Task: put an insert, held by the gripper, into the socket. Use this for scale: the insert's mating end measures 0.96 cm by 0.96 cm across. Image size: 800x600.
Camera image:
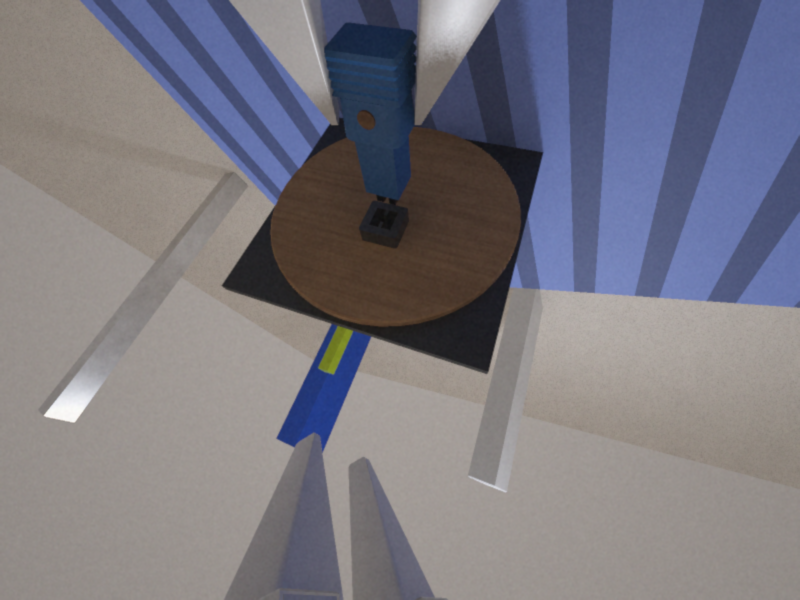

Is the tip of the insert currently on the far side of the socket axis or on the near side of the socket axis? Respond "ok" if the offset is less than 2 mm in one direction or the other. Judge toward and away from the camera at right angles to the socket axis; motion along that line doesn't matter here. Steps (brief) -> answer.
Tip at [390, 195], socket at [383, 218]
Gap along the axis ≈ 5.7 mm
Pushed straight in, it lands at [391, 204]
Its miss has a component of 12.7 px to the far side
Scale that way ≈ 1.57 px/mm
Offset = 12.7 / 1.57 = 8.1 mm
=> far side
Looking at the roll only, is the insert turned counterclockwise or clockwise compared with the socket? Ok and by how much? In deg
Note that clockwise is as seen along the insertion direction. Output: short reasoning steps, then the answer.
Across its tip, its midline runs from [381, 193] to [399, 198]
Matched to the socket, that would run from [381, 194] to [399, 197]
So it's rolled about 2° clockwise
=> 2° clockwise
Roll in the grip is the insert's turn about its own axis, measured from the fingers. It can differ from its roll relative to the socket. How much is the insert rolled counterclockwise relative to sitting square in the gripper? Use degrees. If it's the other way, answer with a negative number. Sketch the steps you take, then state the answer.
Across its tip, its midline runs from [381, 193] to [399, 198]
Square in the fingers, that would run from [380, 196] to [400, 195]
So it's rolled about 22° clockwise
=> -22
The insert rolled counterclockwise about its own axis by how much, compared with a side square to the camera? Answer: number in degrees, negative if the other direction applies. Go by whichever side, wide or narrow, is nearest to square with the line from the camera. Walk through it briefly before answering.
Across its tip, its midline runs from [381, 193] to [399, 198]
Square to the camera, that would run from [380, 197] to [399, 194]
So it's rolled about 29° clockwise
=> -29
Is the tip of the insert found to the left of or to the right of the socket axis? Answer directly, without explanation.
right
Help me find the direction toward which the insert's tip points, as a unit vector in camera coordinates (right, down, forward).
[0.08, 0.45, 0.89]
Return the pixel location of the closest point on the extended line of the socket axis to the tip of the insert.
[382, 210]
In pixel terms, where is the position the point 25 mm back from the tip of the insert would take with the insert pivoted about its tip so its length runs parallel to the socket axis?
[384, 151]
